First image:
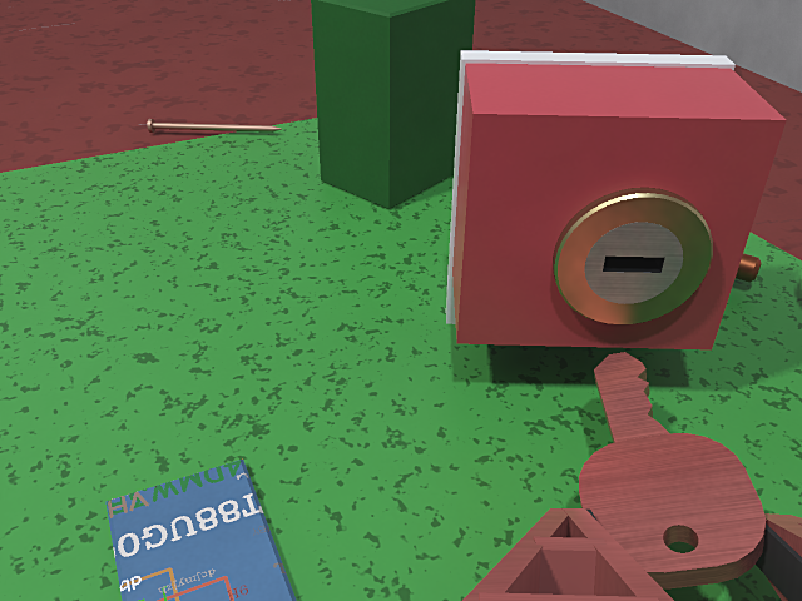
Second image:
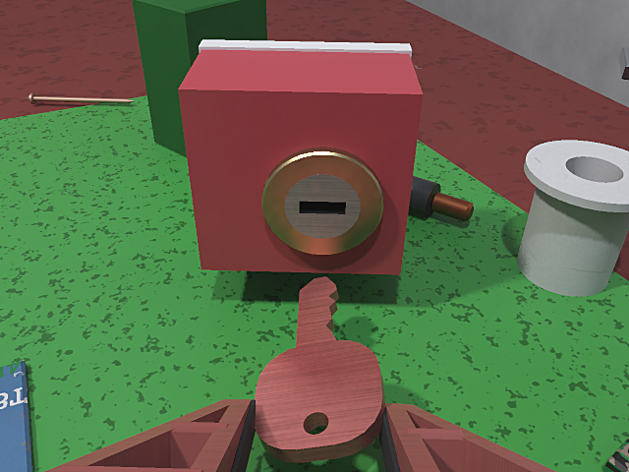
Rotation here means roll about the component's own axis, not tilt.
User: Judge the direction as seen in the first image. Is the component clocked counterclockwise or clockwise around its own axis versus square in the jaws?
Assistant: Counterclockwise

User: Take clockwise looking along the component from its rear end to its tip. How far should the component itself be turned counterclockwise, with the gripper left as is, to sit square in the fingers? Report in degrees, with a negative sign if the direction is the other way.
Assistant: -14

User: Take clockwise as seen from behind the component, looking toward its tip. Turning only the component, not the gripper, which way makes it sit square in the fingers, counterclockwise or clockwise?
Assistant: Clockwise

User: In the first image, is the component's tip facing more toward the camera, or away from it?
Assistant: Away
